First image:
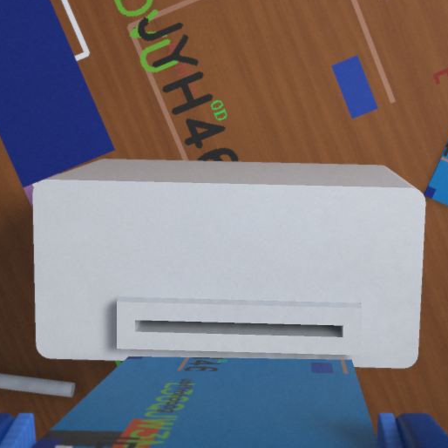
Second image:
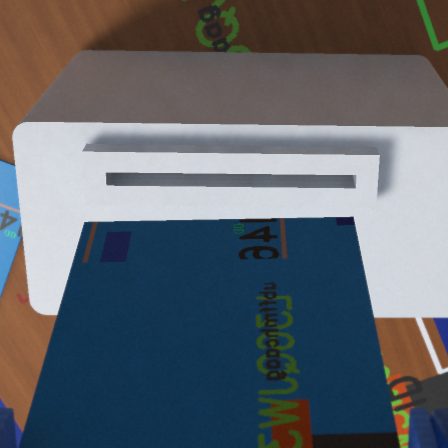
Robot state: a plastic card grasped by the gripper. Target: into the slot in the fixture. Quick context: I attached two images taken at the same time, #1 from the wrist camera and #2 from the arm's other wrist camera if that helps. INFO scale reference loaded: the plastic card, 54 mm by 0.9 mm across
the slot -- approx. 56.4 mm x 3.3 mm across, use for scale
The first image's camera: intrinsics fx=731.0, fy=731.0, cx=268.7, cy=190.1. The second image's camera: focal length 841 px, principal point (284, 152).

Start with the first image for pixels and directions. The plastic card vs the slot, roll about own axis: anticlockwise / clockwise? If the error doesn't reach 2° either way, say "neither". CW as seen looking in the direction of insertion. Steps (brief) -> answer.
Across its leading end, its midline runs from (134, 358) to (346, 361)
Matched to the slot, that would run from (134, 356) to (345, 363)
So it's rolled about 1° anticlockwise
Answer: neither

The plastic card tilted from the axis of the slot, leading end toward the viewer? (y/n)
no

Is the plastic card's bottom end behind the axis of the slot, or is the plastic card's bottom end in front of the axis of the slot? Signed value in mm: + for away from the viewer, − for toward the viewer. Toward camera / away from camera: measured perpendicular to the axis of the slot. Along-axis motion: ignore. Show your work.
The first image: leading end at (239, 359), slot at (238, 328)
The second image: leading end at (219, 220), slot at (231, 180)
Let g be the gap along the axis, d the offset away from the first image's camera, and s the offset to the right in the first image
s ≈ 1.6 mm
In the first image it looks 7.2 mm out along the axis: 0.32 g + 0.95 d - 0.01 s = 7.2
In the second image it looks 8.3 mm out along the axis: 0.4 g - 0.91 d - 0.06 s = 8.3
Solving: g = 21.7 mm, d = 0.3 mm
Answer: 0.3

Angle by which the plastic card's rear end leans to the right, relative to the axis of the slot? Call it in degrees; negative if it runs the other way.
-3
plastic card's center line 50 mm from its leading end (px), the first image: (215, 424)
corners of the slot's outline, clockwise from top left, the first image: (134, 320), (343, 325), (342, 337), (135, 331)
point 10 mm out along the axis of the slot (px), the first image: (236, 341)
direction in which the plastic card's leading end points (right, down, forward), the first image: [0.04, 0.01, 1.00]
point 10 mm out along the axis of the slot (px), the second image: (229, 198)
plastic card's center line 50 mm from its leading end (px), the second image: (211, 408)
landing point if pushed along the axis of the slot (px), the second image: (224, 178)
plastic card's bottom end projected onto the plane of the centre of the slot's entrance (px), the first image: (244, 330)

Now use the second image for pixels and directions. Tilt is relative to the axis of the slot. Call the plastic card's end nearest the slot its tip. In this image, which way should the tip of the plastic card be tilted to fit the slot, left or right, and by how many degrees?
Right, 2 degrees

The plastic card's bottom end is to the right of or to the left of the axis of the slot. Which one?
left
